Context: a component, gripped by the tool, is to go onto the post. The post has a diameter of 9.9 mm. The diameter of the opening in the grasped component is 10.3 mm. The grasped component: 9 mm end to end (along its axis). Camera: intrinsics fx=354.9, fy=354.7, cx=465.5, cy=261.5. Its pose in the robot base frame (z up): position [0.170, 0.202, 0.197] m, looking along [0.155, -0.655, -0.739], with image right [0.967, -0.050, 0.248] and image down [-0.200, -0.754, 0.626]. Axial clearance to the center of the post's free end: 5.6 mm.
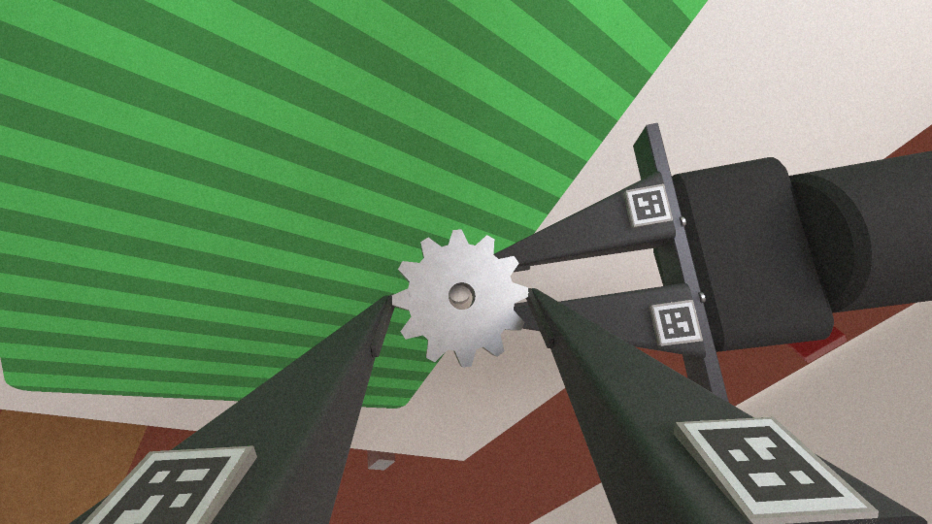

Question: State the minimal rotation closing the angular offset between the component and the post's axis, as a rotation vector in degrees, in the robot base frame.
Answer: [-1, -4, 5]

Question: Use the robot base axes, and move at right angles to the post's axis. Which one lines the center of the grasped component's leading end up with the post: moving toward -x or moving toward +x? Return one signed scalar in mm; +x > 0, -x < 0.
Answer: 0.6

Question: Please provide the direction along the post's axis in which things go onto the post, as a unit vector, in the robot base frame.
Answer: [0.11, -0.78, -0.62]

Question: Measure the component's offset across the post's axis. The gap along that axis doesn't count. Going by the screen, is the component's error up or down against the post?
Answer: The error is down on the screen.

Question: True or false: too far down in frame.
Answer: True

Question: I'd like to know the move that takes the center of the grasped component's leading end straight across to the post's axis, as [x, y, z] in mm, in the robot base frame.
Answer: [0.6, 2.5, -3.0]

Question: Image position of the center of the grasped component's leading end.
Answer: (459, 298)

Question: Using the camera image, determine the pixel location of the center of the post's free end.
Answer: (459, 289)

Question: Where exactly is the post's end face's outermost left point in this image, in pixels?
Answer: (447, 289)

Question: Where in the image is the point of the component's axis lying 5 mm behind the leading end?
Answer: (460, 296)

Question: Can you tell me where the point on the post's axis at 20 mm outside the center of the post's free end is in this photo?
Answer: (458, 284)

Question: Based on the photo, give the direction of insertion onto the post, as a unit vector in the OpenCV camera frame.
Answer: [-0.01, 0.18, 0.98]

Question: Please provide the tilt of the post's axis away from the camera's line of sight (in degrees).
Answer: 6 deg

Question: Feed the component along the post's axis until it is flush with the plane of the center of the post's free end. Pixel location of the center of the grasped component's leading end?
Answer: (459, 299)
